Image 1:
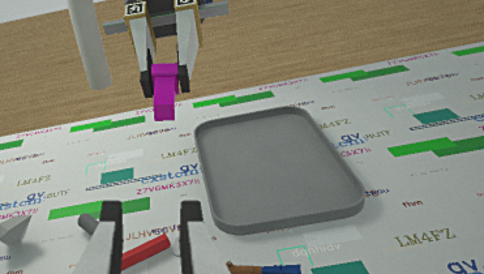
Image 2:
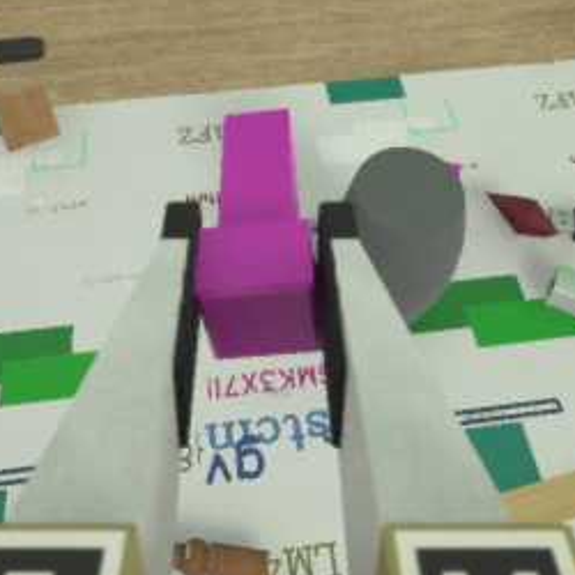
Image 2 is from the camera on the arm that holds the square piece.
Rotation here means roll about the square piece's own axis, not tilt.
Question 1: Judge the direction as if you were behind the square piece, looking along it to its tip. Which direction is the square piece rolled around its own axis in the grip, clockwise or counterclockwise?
Counterclockwise
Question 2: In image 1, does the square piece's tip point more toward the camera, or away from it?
Toward
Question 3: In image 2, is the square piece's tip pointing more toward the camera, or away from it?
Away
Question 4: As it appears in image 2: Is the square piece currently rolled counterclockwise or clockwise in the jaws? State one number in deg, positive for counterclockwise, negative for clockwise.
8
